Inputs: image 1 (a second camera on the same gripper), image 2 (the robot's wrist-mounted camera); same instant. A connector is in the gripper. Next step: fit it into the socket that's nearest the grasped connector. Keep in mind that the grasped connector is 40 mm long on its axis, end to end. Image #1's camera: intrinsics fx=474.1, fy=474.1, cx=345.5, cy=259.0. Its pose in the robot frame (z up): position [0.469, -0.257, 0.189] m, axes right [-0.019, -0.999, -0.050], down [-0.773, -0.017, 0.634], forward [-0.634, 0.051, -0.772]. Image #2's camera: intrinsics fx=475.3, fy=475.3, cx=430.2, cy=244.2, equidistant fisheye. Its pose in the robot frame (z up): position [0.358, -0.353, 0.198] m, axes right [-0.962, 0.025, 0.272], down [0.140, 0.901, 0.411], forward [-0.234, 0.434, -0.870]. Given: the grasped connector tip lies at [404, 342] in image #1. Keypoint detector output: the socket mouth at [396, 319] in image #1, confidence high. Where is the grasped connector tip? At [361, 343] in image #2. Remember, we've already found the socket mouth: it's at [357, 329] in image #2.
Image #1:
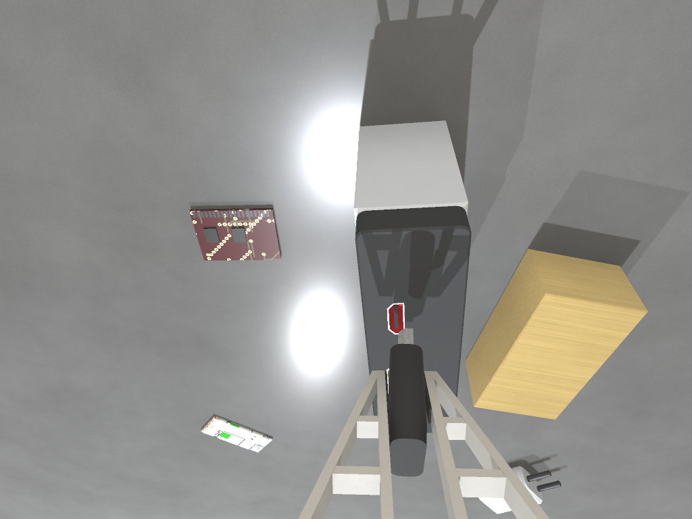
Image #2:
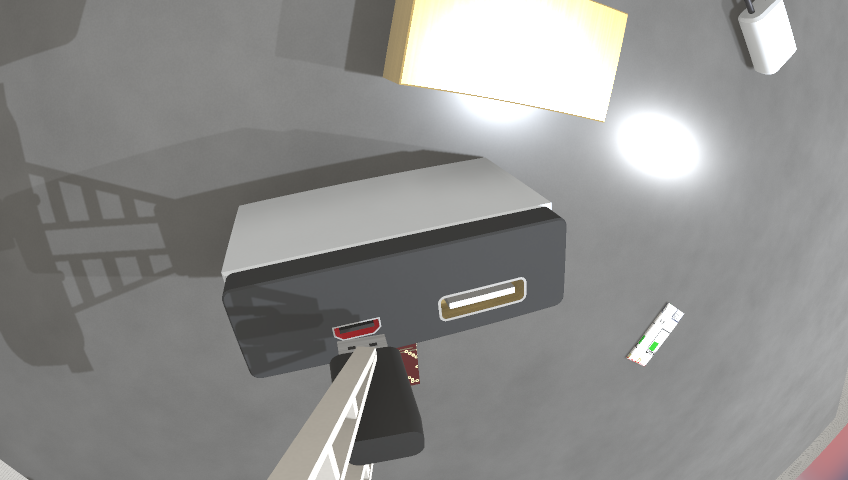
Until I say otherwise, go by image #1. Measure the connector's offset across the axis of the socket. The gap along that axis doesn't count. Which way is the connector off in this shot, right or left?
It's off to the right.
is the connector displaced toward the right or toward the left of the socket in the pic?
toward the right
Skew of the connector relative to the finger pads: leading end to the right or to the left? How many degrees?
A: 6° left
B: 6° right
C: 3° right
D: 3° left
C
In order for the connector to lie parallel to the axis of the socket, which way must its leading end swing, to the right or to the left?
Left
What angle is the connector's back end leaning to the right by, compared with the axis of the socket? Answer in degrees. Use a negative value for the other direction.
-2
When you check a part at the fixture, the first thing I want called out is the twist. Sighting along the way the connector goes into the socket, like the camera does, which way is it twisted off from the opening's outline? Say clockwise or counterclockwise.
clockwise
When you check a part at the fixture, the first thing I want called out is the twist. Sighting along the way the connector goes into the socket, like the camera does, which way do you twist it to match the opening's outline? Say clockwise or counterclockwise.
counterclockwise
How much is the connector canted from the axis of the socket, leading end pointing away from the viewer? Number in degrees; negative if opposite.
2
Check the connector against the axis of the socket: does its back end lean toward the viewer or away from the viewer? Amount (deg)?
2° toward
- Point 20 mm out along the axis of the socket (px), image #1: [398, 365]
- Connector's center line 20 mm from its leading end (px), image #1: [405, 393]
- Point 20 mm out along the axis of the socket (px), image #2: [367, 369]
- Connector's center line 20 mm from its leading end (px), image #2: [371, 389]
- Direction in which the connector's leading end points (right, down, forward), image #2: [-0.25, -0.44, 0.86]
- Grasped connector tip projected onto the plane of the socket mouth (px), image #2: [356, 323]
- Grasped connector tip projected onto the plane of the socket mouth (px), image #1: [403, 319]
